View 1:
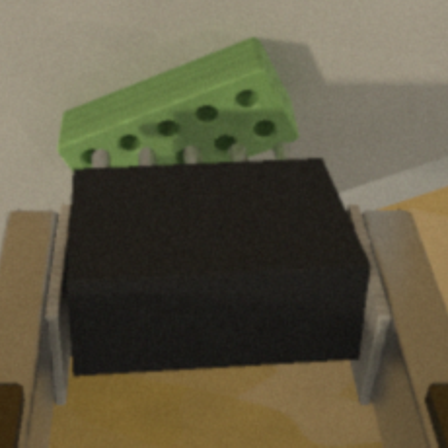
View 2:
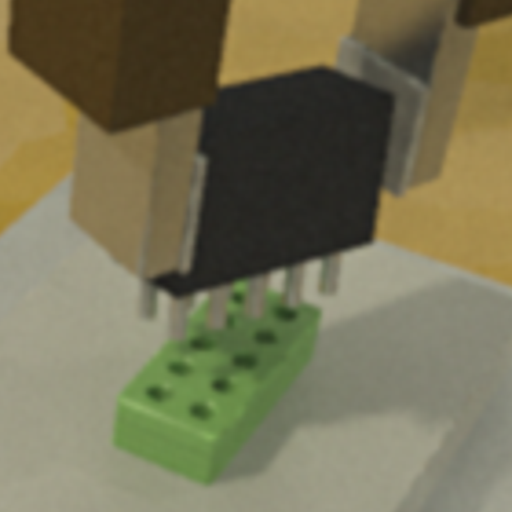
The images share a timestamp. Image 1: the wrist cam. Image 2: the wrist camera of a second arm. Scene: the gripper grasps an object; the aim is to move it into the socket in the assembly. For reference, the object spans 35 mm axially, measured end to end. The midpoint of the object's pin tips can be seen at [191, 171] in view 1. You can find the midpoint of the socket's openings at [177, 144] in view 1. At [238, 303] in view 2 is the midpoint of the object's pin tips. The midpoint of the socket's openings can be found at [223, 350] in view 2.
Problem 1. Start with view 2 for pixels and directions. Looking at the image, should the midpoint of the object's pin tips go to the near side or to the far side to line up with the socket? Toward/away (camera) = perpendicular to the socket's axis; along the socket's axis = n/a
Near side
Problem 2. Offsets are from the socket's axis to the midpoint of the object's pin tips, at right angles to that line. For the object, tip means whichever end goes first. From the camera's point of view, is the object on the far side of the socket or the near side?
The far side
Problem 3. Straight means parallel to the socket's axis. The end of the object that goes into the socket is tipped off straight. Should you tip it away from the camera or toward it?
away
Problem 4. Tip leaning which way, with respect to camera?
Toward the camera.
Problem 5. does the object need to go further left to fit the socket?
yes
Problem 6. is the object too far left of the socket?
no
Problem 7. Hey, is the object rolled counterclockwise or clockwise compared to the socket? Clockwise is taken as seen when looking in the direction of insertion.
Clockwise
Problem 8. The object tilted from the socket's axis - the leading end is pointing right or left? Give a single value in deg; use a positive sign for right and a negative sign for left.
3.6
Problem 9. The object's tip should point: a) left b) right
a
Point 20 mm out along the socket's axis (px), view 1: [180, 227]
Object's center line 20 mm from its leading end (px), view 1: [205, 248]
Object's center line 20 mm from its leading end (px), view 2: [250, 191]
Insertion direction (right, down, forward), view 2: [-0.04, 0.75, 0.66]
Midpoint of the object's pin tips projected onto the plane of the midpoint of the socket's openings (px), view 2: [231, 343]
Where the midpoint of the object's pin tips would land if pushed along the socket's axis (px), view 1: [190, 140]
